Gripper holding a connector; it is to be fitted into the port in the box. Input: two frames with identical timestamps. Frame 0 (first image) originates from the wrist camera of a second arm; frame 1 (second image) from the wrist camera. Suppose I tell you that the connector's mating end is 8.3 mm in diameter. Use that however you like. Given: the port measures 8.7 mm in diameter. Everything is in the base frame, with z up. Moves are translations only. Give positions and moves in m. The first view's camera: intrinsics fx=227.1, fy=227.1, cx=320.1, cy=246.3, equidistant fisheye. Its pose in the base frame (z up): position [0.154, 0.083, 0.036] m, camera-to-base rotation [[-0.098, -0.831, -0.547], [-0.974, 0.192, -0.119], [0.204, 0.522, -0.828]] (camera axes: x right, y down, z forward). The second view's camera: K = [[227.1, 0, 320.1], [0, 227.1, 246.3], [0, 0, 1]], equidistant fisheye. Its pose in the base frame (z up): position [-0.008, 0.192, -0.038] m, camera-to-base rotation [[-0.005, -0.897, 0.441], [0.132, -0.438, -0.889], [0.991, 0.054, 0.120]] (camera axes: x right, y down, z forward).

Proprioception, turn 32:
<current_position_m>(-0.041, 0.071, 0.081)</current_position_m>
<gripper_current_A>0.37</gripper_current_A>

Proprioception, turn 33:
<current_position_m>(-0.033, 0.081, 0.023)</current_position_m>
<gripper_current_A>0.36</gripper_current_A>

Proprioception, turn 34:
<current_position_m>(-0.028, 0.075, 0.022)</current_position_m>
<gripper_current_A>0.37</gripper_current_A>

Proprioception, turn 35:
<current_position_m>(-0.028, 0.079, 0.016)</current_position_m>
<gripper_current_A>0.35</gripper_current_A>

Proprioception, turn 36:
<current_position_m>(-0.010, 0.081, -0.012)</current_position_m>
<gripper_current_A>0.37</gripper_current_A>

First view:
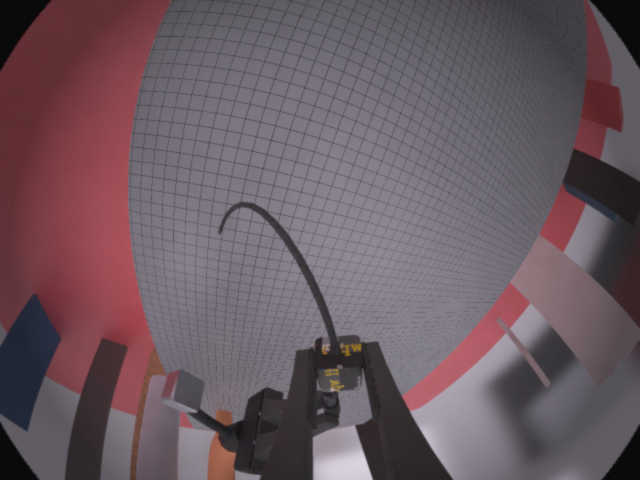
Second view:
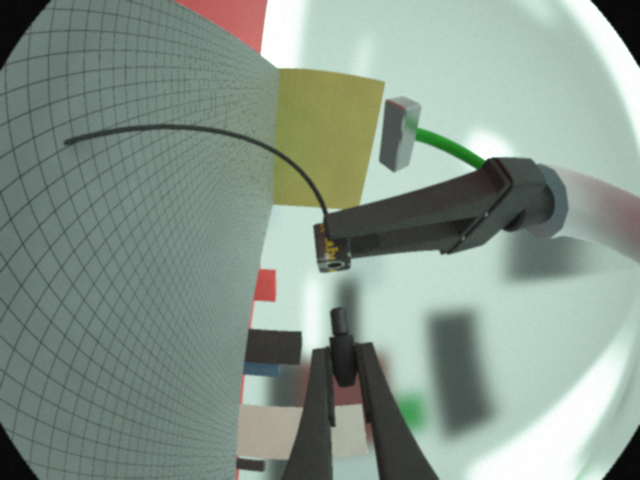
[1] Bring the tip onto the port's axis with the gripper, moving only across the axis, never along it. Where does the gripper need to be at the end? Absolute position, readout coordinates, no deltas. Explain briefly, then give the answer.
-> Now at (-0.010, 0.081, -0.012)
Move by (0.000, -0.007, 0.003)
x: -0.010 + 0.000 = -0.010
y: 0.081 - 0.007 = 0.074
z: -0.012 + 0.003 = -0.009
Answer: (-0.010, 0.074, -0.009)
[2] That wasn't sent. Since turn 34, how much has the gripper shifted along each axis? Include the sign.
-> (0.018, 0.006, -0.034)
